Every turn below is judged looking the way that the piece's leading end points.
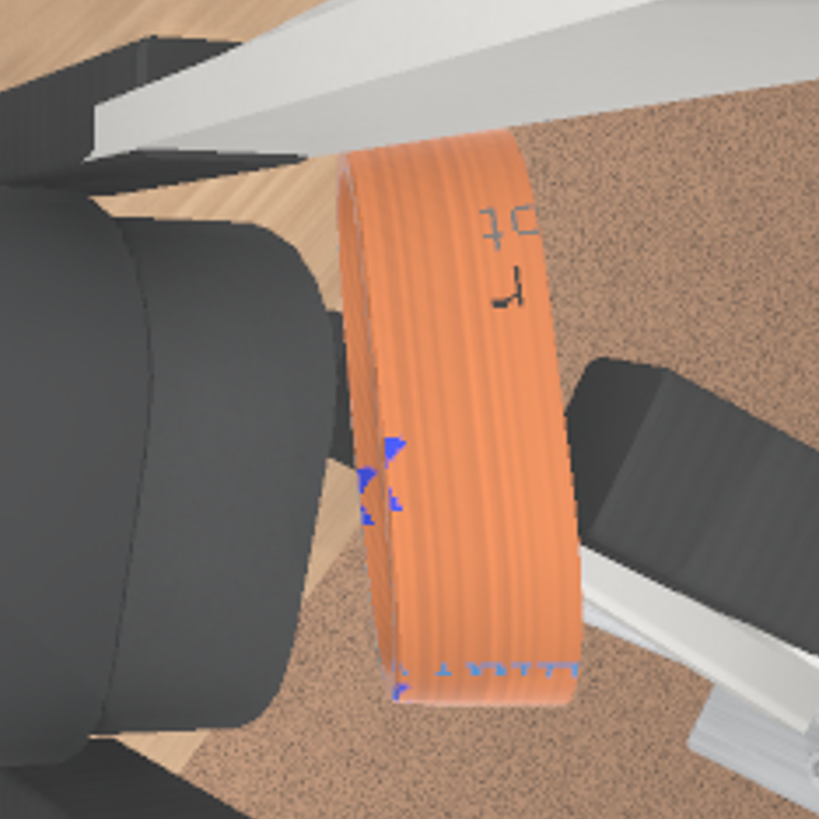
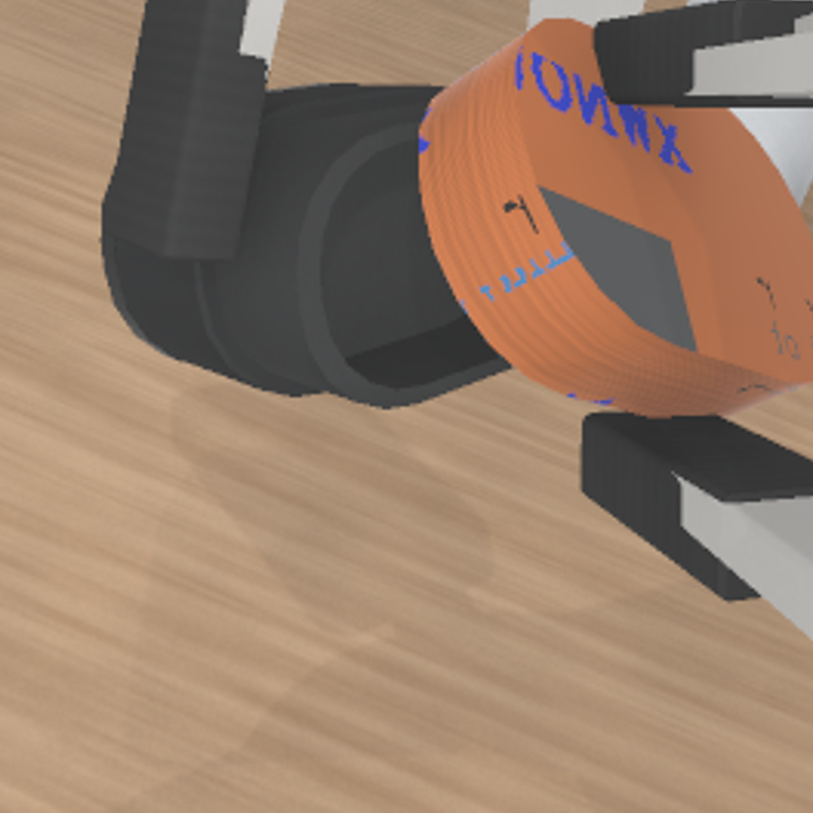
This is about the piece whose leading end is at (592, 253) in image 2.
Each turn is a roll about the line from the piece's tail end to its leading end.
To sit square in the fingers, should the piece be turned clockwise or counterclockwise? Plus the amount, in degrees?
20 degrees counterclockwise
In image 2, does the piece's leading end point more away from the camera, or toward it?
away
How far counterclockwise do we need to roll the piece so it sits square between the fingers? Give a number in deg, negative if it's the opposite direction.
20
